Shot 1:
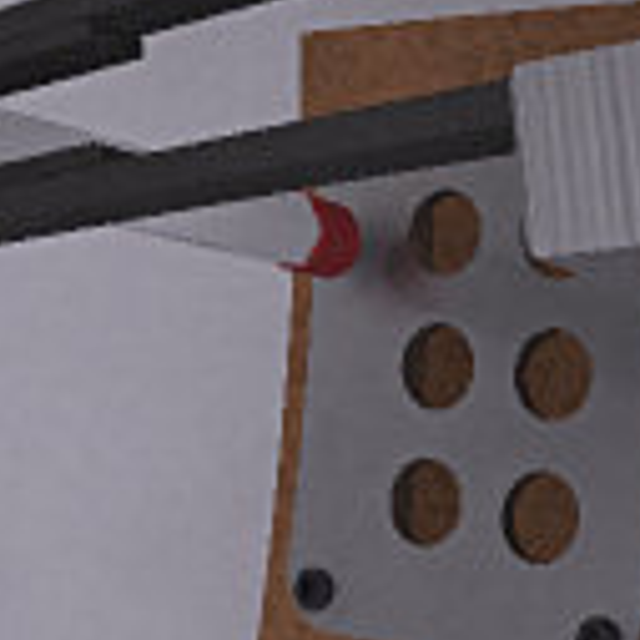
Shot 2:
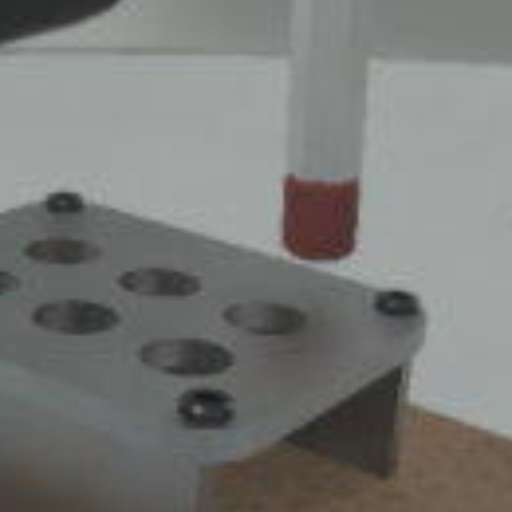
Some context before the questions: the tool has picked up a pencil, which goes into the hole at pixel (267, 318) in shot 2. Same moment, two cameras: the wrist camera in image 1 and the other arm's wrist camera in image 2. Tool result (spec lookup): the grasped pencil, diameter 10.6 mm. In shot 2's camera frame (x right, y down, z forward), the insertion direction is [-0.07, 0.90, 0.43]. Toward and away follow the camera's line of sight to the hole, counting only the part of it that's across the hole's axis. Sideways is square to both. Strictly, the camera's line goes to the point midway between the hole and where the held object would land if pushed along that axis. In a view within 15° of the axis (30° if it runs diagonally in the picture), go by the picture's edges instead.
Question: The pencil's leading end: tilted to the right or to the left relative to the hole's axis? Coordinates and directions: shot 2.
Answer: right
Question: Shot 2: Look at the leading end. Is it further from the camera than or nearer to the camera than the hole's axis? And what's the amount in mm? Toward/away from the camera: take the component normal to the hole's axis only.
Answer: 15 mm further
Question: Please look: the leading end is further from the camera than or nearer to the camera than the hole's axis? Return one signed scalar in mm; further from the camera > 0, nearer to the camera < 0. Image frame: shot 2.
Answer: 15
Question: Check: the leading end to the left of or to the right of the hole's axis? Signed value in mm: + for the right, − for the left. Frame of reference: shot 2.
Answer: 6
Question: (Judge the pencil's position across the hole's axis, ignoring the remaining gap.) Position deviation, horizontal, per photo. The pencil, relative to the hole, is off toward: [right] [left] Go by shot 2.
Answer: Right
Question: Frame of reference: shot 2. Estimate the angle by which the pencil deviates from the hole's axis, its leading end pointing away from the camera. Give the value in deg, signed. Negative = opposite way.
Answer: 1
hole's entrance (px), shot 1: (444, 232)
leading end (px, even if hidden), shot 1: (332, 241)
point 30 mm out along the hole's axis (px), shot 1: (330, 189)
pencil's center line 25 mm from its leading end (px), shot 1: (234, 214)
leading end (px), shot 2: (318, 252)
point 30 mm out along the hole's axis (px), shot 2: (288, 96)
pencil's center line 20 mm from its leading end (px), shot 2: (326, 114)
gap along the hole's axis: 5 mm
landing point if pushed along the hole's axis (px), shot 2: (314, 285)
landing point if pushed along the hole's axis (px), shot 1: (350, 247)
